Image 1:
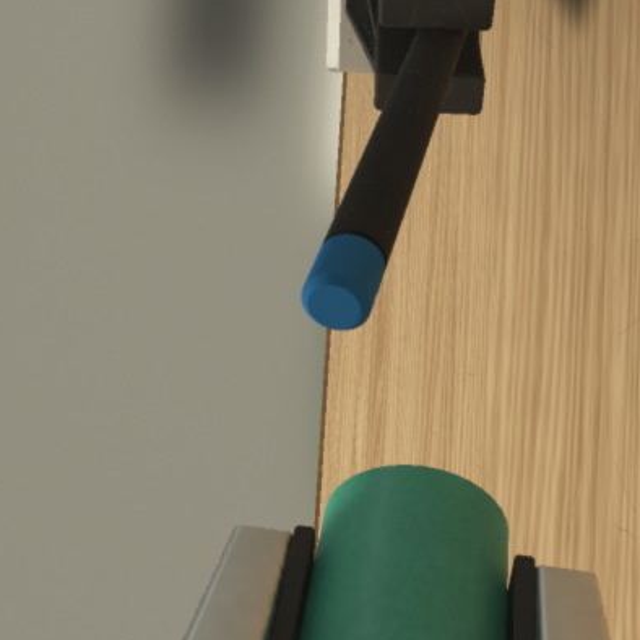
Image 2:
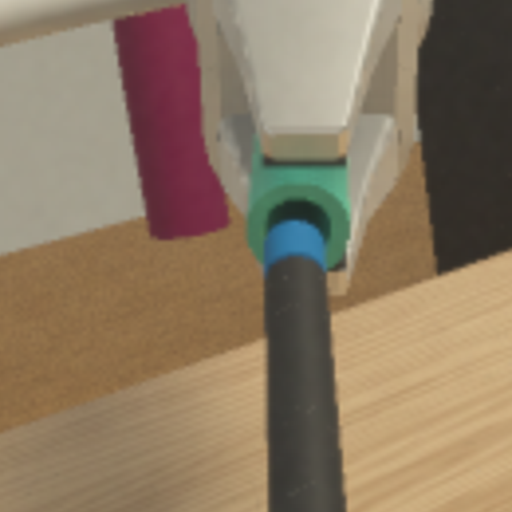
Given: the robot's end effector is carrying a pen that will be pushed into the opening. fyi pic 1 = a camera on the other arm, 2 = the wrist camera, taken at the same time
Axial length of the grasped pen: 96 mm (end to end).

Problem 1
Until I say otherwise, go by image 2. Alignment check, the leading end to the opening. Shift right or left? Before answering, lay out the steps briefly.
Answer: Leading end at (293, 243), opening at (298, 230)
Gap along the axis ≈ 27.5 mm
Pushed straight in, it lands at (296, 161)
Its miss has a component of 3.9 px left
Scale that way ≈ 6.5 px/mm
Offset = 3.9 / 6.5 = 0.6 mm
Answer: right
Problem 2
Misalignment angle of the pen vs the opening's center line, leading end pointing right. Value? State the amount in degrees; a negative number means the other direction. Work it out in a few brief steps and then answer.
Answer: Leading end at (293, 243)
50 mm back along its center line: (306, 496)
If it were straight, that would be at (286, 463)
The difference has a component of 21.6 px right
At about 9.64 px/mm, that's 21.6 / 9.64 = 2.2 mm
Its tail end leans asin(2.2 / 50) = 3° that way, so its leading end points left
Answer: -3
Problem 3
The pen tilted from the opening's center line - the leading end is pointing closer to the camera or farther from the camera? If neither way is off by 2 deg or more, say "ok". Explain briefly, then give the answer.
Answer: Leading end at (293, 243)
50 mm back along its center line: (306, 496)
If it were straight, that would be at (286, 463)
The difference has a component of 34.1 px farther from the camera
At about 7.74 px/mm, that's 34.1 / 7.74 = 4.4 mm
Its tail end leans asin(4.4 / 50) = 5° that way, so its leading end points closer to the camera
Answer: closer
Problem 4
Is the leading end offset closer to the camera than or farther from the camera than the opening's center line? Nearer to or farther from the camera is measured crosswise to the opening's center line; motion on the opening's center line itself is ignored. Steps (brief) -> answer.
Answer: Image 2: leading end at (293, 243), opening at (298, 230)
Image 1: leading end at (333, 307), opening at (415, 528)
Let g be the gap along the axis, d the offset away from image 2's camera, and s the offset to the right in image 2
s ≈ -0.6 mm
In image 2 it looks 1.7 mm out along the axis: 0.44 g + 0.9 d = 1.7
In image 1 it looks 21.9 mm out along the axis: 0.79 g + 0.02 d - 0.61 s = 21.9
Solving: g = 27.6 mm, d = -11.6 mm
Answer: closer
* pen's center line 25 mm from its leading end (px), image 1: (380, 190)
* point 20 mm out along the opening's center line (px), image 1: (433, 369)
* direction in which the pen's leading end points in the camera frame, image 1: [-0.21, 0.50, -0.84]
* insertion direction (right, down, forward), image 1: [-0.12, 0.55, -0.83]
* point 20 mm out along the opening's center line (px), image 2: (296, 292)
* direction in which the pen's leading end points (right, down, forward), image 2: [-0.04, -0.61, 0.79]
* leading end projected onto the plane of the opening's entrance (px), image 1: (286, 509)
